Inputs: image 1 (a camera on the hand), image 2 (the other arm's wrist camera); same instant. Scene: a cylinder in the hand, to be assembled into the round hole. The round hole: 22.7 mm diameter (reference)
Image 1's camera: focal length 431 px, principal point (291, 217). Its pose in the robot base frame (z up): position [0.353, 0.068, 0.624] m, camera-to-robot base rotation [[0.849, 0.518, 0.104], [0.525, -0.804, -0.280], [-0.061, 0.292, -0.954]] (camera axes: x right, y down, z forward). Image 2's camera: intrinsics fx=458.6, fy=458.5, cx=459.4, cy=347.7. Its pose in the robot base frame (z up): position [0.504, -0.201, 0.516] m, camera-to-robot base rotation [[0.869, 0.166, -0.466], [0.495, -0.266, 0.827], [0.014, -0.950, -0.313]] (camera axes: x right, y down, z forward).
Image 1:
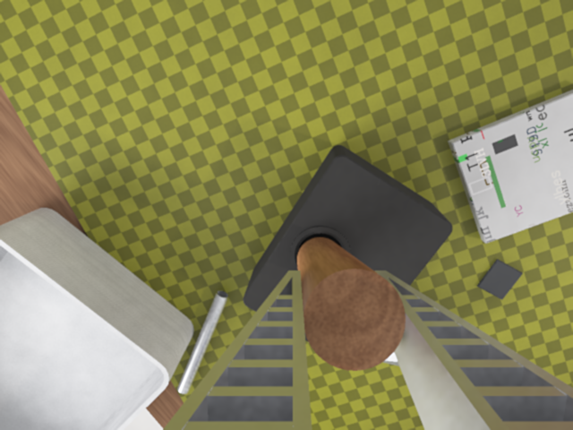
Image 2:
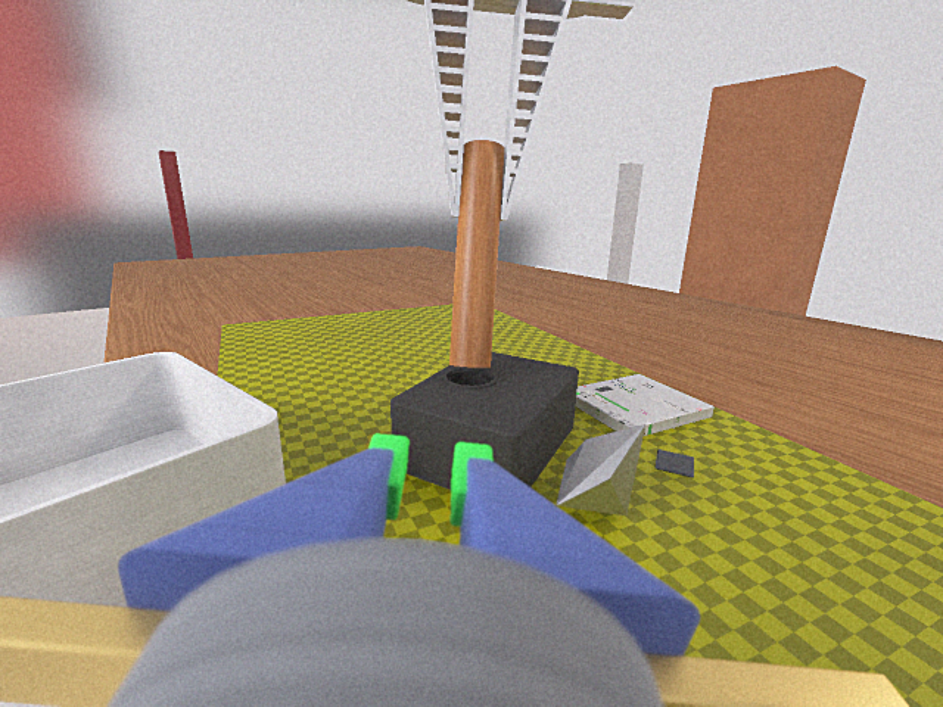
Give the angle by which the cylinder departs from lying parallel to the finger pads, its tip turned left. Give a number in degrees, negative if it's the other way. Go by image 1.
0
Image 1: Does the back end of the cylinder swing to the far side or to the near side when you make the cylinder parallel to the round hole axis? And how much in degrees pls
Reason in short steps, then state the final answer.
Tip at (319, 260)
50 mm back along its center line: (328, 275)
If it were straight, that would be at (320, 312)
The difference has a component of 34.2 px to the near side
At about 2.46 px/mm, that's 34.2 / 2.46 = 13.9 mm
Its back end leans asin(13.9 / 50) = 16° that way, so its tip points to the far side
Answer: Far side, 16°
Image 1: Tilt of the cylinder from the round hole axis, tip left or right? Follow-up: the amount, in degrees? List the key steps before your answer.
Tip at (319, 260)
50 mm back along its center line: (328, 275)
If it were straight, that would be at (320, 312)
The difference has a component of 8.9 px right
At about 2.73 px/mm, that's 8.9 / 2.73 = 3.3 mm
Its back end leans asin(3.3 / 50) = 4° that way, so its tip points left
Answer: Left, 4°
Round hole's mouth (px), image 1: (320, 255)
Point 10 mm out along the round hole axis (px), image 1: (320, 263)
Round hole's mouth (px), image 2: (470, 376)
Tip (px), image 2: (469, 365)
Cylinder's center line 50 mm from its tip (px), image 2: (475, 271)
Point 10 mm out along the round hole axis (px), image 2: (470, 358)
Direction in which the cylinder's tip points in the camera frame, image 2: [-0.06, 1.00, 0.03]
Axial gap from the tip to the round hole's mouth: 6.0 mm
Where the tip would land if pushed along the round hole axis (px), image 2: (469, 376)
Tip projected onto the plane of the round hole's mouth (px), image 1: (319, 255)
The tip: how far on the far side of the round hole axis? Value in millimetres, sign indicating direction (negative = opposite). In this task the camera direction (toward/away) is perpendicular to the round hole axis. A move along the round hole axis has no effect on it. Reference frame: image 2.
0.1
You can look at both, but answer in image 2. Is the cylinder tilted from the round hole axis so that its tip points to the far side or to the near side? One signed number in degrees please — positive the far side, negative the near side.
-16
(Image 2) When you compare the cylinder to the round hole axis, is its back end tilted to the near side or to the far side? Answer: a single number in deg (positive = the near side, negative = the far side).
-16
